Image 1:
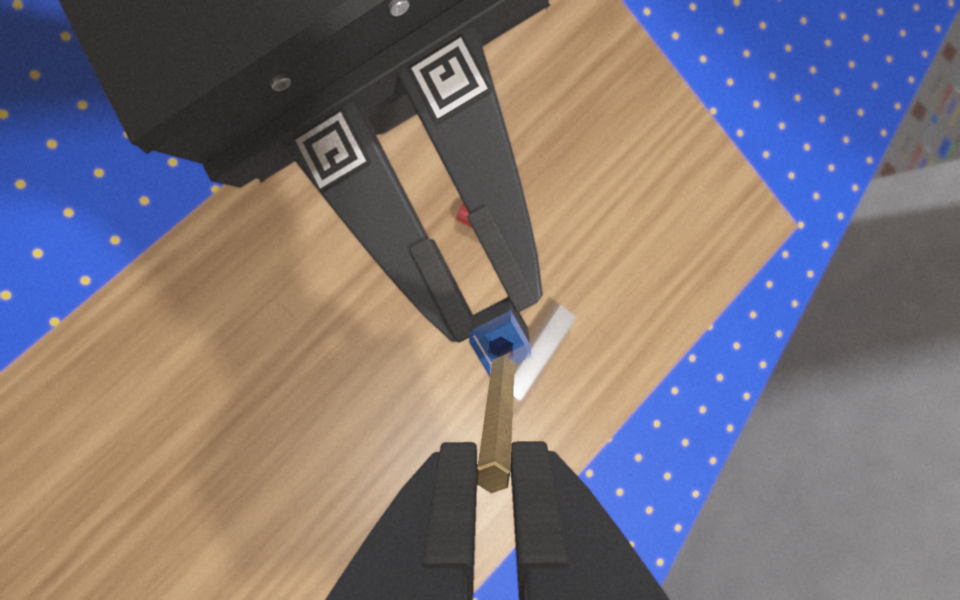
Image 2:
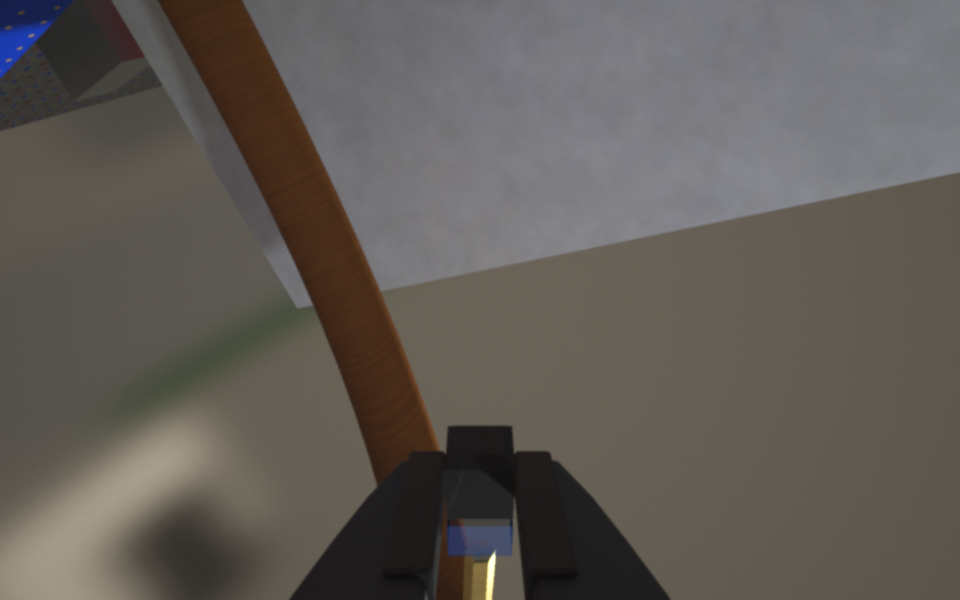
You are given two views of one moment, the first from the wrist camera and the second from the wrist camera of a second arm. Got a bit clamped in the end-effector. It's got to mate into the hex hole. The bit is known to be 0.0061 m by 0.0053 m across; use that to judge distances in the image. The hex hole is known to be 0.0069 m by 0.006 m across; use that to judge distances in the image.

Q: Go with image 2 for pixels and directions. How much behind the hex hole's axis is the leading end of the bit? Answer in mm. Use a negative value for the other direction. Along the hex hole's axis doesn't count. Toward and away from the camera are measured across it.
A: 1.4
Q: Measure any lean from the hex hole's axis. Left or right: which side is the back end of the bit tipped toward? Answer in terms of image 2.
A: Left
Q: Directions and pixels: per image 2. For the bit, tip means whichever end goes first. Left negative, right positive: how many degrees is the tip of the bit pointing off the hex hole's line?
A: 2°
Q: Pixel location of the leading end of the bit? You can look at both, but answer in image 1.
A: x=503, y=366
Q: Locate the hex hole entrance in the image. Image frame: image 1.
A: x=500, y=350
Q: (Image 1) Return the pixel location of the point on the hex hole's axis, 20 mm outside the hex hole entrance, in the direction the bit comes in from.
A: x=499, y=385
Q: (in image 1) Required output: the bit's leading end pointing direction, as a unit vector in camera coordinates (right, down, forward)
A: [0.08, -0.30, 0.95]
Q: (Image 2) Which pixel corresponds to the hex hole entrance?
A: x=480, y=532
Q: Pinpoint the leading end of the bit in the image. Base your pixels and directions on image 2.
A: x=480, y=549
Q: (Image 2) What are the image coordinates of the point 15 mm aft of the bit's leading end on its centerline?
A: x=477, y=595
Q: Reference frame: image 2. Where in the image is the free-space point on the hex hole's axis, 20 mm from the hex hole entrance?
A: x=480, y=595
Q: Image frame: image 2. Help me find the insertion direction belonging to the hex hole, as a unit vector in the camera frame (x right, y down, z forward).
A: [0.00, -0.87, -0.50]
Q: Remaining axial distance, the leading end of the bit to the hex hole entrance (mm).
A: 7.2 mm
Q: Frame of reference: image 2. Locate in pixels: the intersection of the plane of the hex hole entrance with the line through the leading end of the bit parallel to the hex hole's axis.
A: x=480, y=525
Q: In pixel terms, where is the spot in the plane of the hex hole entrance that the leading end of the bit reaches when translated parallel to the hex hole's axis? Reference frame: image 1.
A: x=503, y=354
